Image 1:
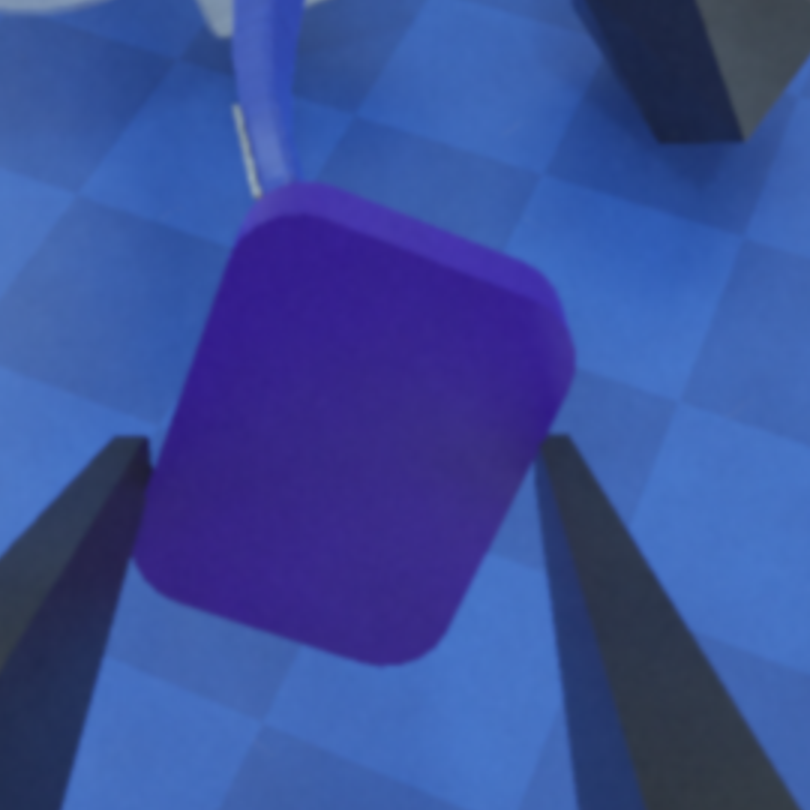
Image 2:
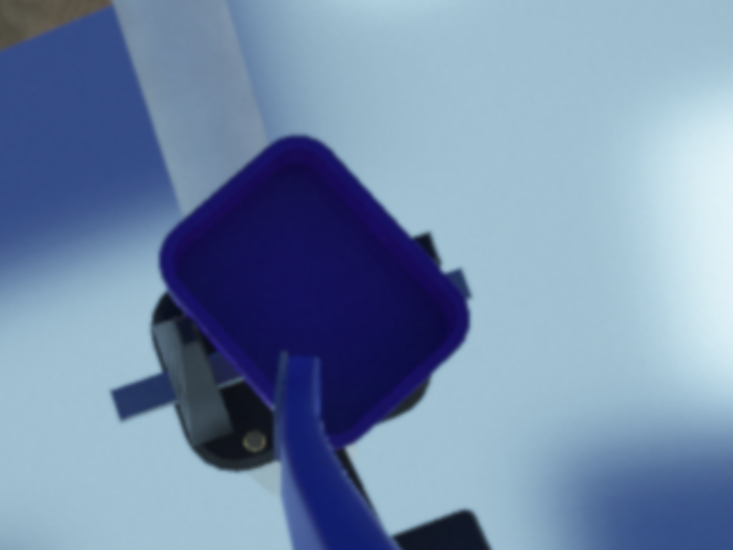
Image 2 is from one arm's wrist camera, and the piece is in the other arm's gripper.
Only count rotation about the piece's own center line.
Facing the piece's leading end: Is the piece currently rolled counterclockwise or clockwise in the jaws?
counterclockwise
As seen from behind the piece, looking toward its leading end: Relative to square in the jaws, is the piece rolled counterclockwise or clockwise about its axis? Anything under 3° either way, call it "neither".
clockwise
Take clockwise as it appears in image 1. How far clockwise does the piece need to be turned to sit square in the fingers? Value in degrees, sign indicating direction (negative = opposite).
-22
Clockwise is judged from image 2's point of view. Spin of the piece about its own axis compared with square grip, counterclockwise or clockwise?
counterclockwise
